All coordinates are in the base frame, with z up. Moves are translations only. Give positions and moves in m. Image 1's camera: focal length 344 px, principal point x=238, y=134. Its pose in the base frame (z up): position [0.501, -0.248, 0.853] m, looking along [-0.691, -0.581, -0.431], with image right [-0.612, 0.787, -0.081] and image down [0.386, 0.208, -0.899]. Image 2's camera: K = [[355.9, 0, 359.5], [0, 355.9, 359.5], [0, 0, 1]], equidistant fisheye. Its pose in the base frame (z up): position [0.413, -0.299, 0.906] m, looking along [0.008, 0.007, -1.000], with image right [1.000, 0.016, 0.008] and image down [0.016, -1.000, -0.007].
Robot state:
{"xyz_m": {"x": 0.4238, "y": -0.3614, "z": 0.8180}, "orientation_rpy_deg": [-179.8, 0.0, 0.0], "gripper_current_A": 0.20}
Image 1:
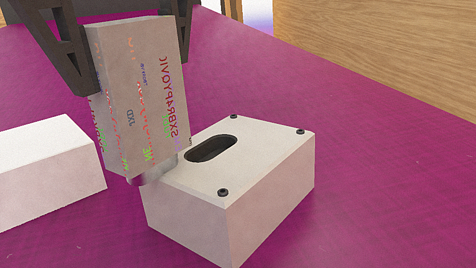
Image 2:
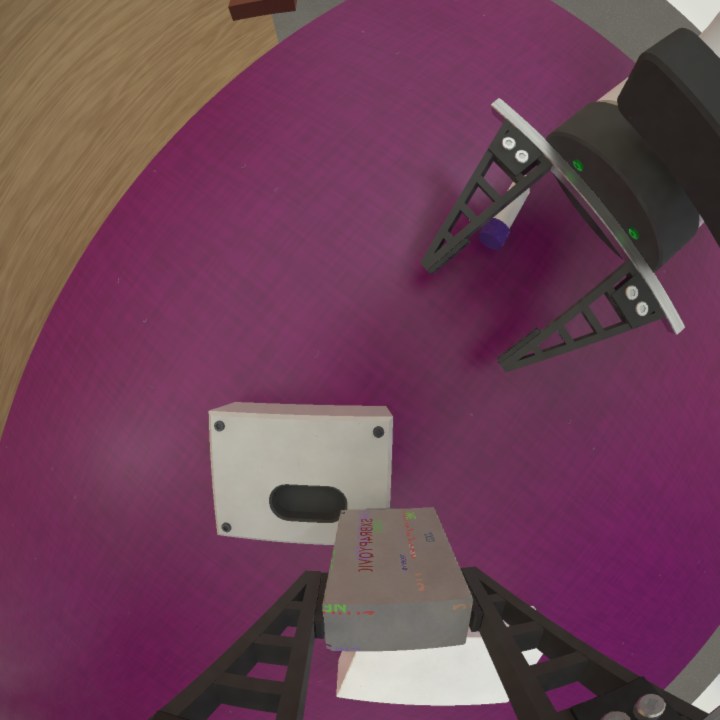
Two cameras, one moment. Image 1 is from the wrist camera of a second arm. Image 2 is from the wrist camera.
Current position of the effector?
{"x": 0.4238, "y": -0.3614, "z": 0.8180}
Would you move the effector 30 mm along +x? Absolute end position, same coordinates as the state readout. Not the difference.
{"x": 0.4538, "y": -0.3614, "z": 0.8180}
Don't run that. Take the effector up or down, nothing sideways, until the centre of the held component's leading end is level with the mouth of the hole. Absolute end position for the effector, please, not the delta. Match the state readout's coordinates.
{"x": 0.4238, "y": -0.3614, "z": 0.8174}
